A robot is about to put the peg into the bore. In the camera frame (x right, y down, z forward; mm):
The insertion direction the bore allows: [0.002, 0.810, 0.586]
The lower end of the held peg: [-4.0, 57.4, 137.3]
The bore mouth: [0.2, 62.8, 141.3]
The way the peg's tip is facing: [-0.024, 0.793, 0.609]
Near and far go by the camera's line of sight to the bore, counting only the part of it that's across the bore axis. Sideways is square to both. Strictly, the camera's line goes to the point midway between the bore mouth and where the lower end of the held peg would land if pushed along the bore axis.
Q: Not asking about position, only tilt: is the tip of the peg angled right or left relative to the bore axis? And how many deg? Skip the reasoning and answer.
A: 1° left

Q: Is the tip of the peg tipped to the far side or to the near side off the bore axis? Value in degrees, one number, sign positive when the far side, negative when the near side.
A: 2

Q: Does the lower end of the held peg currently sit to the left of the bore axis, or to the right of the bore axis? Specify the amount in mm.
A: 4.1 mm left
